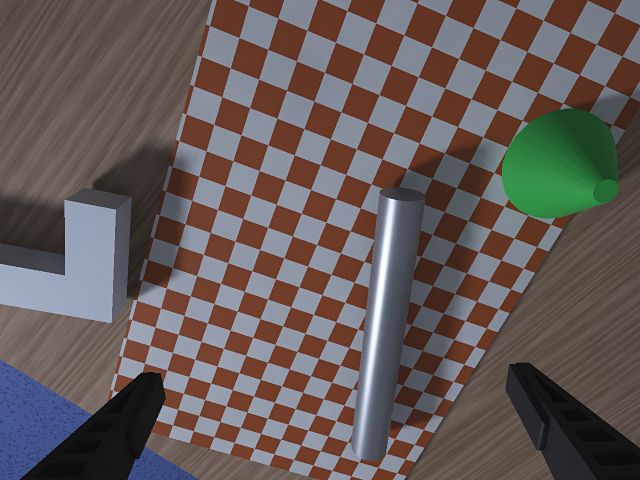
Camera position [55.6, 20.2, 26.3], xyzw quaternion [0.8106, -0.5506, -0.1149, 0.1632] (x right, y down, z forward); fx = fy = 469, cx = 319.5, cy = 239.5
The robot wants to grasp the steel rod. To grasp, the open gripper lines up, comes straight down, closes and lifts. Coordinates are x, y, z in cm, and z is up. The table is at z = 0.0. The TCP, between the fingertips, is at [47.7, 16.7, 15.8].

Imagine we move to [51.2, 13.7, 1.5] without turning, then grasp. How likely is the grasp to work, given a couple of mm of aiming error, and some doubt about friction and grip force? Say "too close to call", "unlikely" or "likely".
unlikely

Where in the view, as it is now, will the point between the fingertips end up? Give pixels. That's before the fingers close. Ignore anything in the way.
[405, 171]

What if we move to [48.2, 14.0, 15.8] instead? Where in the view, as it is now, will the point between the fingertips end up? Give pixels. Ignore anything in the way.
[429, 396]

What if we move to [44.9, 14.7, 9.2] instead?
[350, 341]

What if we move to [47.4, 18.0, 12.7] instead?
[293, 312]

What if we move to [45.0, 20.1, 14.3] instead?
[203, 380]
